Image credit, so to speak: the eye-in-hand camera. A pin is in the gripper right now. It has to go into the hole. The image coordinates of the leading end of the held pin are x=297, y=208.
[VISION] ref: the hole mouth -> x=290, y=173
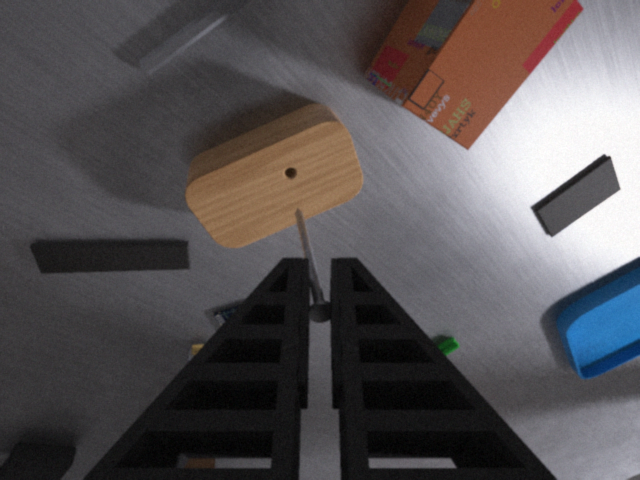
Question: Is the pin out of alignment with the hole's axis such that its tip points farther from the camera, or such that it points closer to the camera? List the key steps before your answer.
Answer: If it were straight, the pin would be seen about 33° from end-on
It's seen about 29° from end-on
Its back end leans 33 - 29 = 4° closer to the camera, so its tip points farther from the camera
Answer: Farther
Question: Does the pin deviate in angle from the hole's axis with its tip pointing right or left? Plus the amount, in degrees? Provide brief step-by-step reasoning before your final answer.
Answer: Tip at x=297, y=208
30 mm back along its center line: x=310, y=264
If it were straight, that would be at x=316, y=270
The difference has a component of 4.0 px left
At about 3.96 px/mm, that's 4.0 / 3.96 = 1.0 mm
Its back end leans asin(1.0 / 30) = 2° that way, so its tip points right
Answer: 2 degrees right
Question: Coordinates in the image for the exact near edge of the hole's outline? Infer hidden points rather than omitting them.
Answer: x=288, y=168
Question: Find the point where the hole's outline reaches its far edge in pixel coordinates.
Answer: x=291, y=177
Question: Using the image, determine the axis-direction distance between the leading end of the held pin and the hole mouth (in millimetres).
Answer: 26.5
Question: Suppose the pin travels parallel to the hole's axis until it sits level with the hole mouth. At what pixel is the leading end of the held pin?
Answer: x=286, y=171
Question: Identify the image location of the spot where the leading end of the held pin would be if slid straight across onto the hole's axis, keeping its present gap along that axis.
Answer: x=302, y=210
